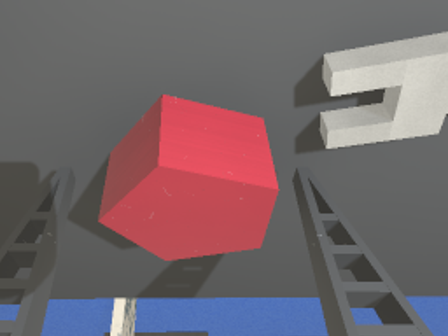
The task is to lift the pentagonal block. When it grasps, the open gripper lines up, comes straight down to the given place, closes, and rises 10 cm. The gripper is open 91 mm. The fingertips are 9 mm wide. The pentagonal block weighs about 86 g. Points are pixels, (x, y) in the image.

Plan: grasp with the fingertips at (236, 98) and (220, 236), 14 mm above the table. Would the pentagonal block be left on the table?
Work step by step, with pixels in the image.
Way in: clear.
The fingers overlap it by 20 mm from their tips.
Width at the pads: 52 mm
Once gripped, the pads press on it about 20° from head-on.
Weight: about 86 g
Center of mass: (191, 184), 15 mm horizontally from the middle of where it's gripped
The pads can hold that.
Answer: No.
